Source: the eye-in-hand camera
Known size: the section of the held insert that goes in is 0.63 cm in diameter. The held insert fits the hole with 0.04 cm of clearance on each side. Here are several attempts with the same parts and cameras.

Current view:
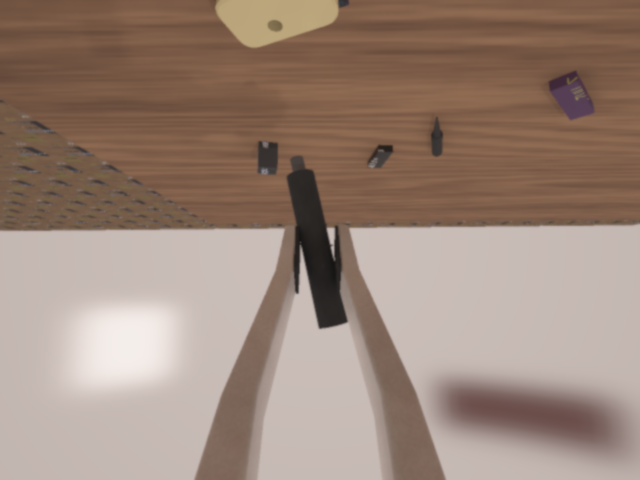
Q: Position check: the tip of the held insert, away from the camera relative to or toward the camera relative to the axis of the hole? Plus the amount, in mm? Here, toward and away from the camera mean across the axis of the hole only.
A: Away, 4.6 mm

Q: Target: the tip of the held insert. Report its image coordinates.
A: (296, 158)

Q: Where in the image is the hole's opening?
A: (275, 26)

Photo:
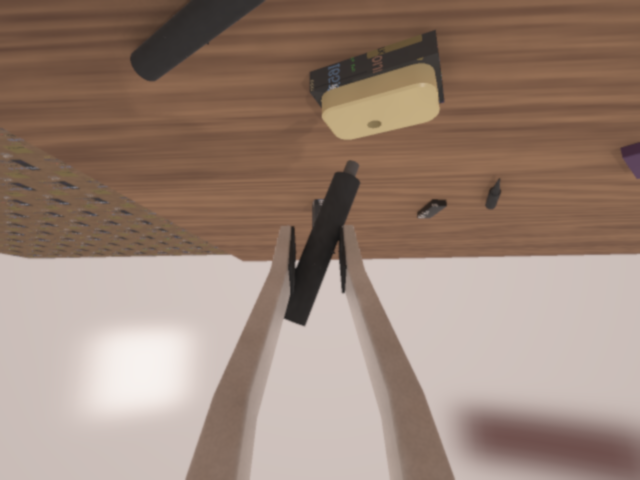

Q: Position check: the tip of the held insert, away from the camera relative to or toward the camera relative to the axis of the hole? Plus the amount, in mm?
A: Toward, 5.8 mm

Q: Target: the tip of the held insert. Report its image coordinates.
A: (353, 163)

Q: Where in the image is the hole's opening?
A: (374, 124)

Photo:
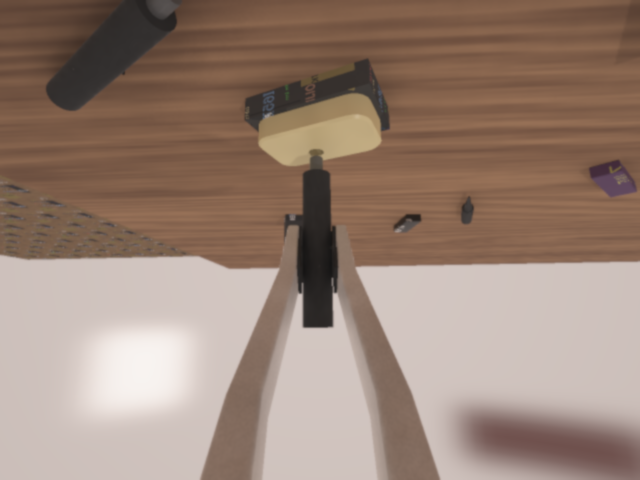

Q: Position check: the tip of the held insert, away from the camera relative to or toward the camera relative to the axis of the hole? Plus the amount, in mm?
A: 0.0 mm

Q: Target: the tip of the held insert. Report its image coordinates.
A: (316, 158)

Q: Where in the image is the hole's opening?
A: (316, 152)

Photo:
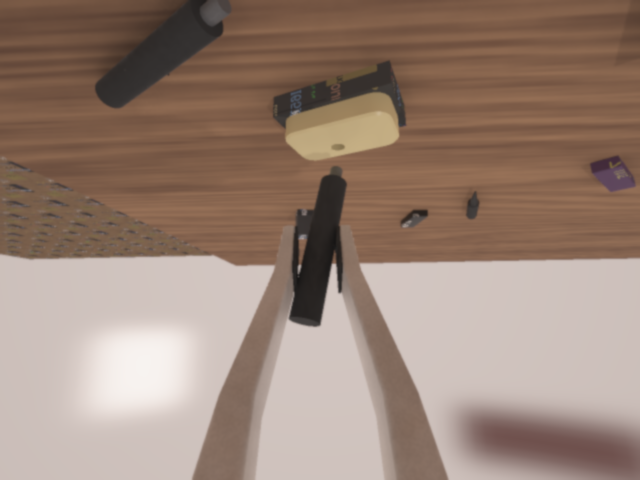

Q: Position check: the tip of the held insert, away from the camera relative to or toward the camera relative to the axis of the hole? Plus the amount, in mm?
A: Toward, 1.3 mm

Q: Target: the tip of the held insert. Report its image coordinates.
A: (336, 169)

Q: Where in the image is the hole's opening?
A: (337, 147)

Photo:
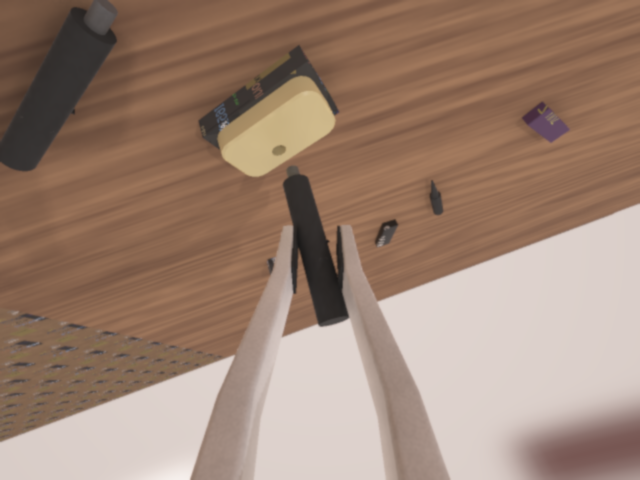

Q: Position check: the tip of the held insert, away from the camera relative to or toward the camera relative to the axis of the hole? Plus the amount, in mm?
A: Away, 6.8 mm

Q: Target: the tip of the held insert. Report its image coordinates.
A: (292, 169)

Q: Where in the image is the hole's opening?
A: (279, 150)

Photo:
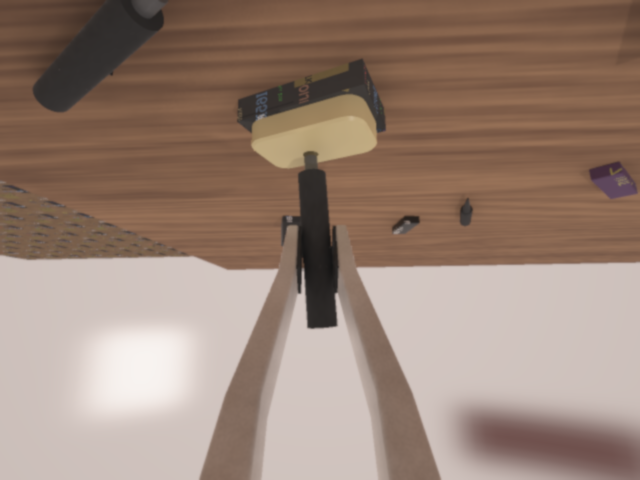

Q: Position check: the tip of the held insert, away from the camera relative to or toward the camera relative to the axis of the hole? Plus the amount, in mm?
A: Away, 1.4 mm

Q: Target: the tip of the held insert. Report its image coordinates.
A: (310, 157)

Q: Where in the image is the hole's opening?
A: (310, 154)

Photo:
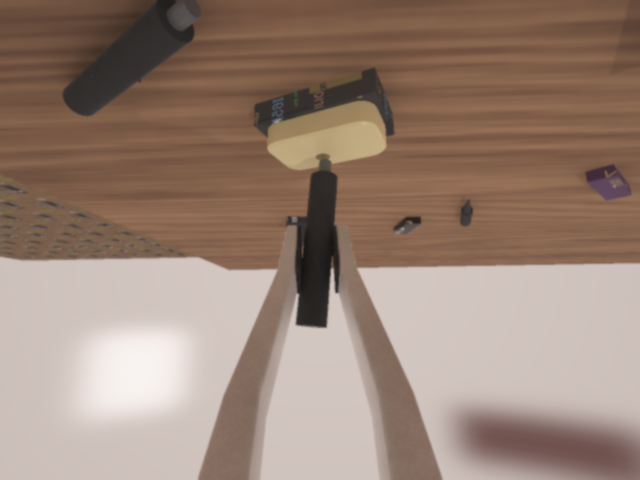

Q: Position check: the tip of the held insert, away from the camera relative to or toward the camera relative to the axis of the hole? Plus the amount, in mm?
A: Toward, 1.1 mm

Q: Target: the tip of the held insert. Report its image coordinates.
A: (325, 162)

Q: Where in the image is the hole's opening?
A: (322, 157)
